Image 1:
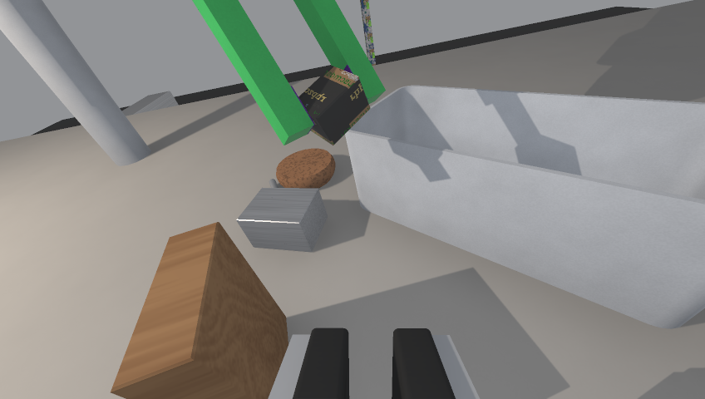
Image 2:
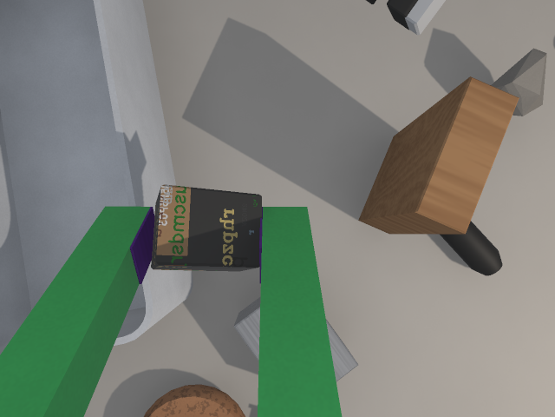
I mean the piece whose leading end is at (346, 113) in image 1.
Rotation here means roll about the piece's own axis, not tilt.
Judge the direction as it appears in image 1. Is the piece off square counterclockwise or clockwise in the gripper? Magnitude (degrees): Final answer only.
Counterclockwise, 21 degrees
